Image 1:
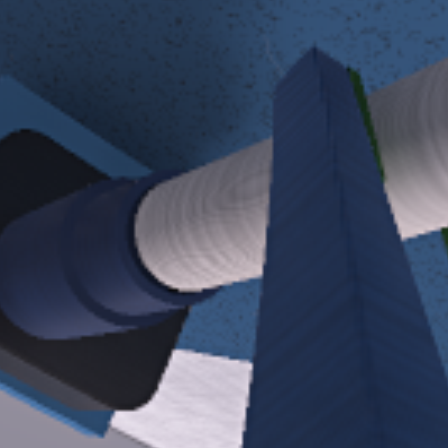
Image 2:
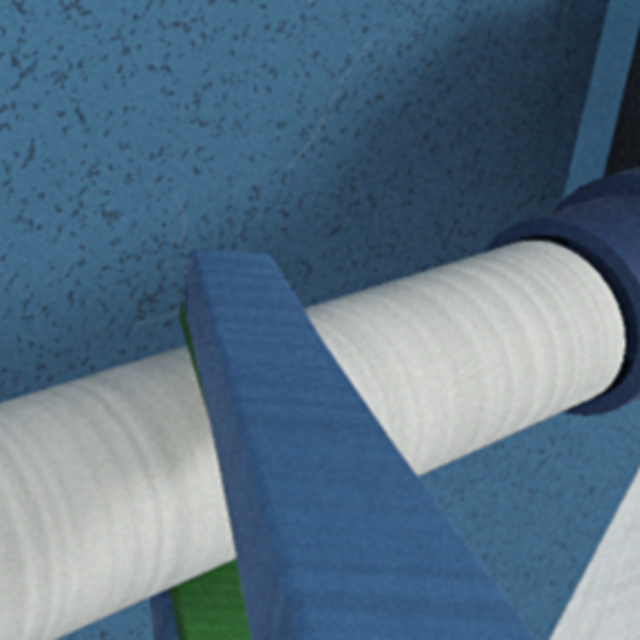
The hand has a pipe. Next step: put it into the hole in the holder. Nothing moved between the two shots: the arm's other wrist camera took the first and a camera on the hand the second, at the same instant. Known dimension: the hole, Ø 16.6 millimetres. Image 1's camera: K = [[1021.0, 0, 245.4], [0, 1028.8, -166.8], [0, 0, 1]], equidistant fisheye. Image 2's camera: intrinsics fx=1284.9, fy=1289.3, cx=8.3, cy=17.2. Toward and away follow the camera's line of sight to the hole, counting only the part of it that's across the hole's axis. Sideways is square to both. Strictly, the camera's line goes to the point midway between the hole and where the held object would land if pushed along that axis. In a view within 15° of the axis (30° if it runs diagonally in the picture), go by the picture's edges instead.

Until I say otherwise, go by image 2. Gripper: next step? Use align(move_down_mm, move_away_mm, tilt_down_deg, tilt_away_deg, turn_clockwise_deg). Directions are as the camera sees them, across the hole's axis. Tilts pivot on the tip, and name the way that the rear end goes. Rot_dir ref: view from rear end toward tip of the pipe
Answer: align(0.0, 0.0, 0, 0, 0)
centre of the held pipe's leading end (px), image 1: [186, 234]
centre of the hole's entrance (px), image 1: [179, 236]
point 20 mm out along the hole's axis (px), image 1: [257, 211]
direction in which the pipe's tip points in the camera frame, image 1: [-0.54, 0.47, 0.70]
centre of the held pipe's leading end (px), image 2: [547, 320]
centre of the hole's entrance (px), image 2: [558, 316]
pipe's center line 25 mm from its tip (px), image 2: [384, 382]
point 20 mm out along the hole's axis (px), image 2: [433, 364]
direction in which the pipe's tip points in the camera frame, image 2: [0.82, -0.08, 0.57]
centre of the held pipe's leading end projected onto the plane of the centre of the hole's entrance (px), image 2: [558, 316]
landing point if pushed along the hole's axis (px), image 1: [179, 236]
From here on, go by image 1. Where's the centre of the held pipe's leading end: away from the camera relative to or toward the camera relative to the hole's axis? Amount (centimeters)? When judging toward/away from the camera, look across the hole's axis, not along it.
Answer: 0.0 cm
